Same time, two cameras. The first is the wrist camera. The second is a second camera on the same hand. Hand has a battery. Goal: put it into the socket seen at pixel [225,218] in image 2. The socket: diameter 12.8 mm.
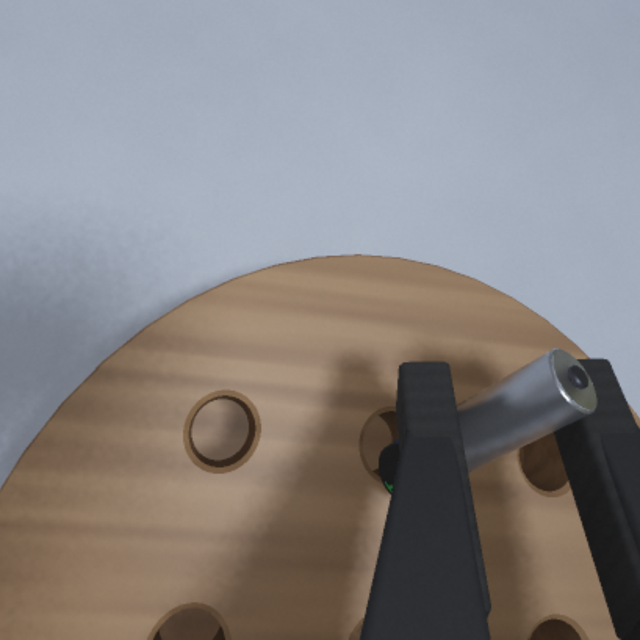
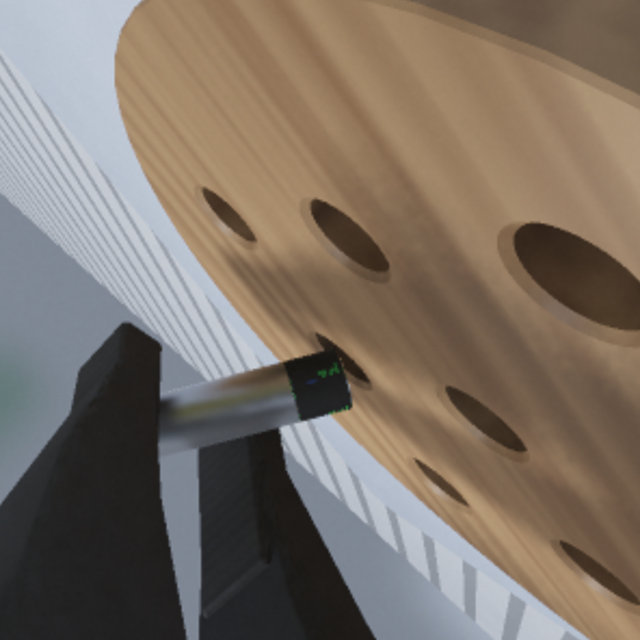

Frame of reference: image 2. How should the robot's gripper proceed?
Tilt the battery's rear end 31° right and 11° to the near side, pivoting on its leading end. Move the battery 32.6 mm left and 12.1 mm to the near side. Then push it straight in.
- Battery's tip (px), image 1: (398, 472)
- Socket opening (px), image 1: (548, 458)
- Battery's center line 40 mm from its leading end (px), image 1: (554, 389)
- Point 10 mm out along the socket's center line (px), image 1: (575, 461)
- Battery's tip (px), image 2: (344, 377)
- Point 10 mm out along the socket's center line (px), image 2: (183, 259)
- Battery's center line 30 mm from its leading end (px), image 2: (176, 421)
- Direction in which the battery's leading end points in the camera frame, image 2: [0.96, -0.26, -0.05]
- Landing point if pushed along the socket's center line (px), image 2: (354, 366)
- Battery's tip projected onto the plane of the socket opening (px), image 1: (394, 471)

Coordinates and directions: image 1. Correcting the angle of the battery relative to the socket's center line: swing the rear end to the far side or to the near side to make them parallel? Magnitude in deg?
Near side, 23°
